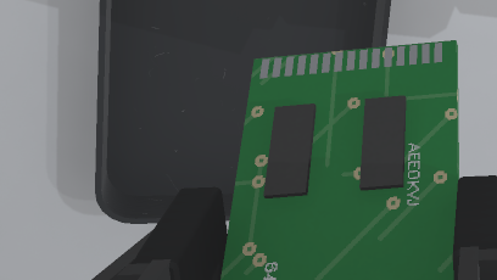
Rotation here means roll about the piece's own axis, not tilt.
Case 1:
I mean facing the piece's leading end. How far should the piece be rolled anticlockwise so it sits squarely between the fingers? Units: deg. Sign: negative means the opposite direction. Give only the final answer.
5

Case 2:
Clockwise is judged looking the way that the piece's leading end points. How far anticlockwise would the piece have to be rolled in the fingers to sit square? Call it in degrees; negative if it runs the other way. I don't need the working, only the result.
-5
